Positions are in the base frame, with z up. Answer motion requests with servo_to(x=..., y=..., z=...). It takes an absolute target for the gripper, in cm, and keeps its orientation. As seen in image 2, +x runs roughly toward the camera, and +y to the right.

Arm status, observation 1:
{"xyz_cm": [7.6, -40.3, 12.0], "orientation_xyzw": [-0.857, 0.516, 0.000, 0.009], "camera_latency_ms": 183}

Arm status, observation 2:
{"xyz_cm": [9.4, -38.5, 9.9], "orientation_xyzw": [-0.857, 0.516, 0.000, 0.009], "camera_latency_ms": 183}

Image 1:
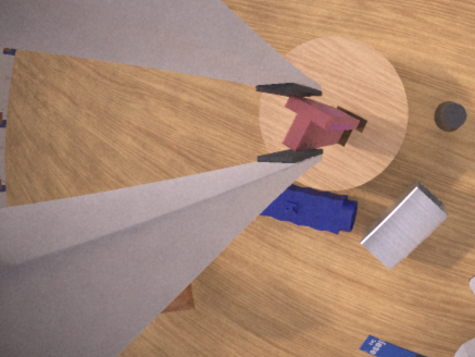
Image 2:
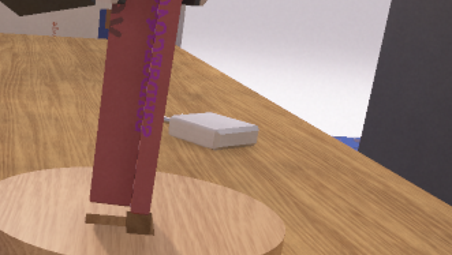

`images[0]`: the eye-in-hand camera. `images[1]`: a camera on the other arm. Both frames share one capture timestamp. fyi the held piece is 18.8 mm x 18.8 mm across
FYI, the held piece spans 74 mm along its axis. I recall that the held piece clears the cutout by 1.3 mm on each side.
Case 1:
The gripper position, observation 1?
[7.6, -40.3, 12.0]
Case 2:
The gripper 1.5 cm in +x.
servo_to(x=10.9, y=-38.5, z=9.9)
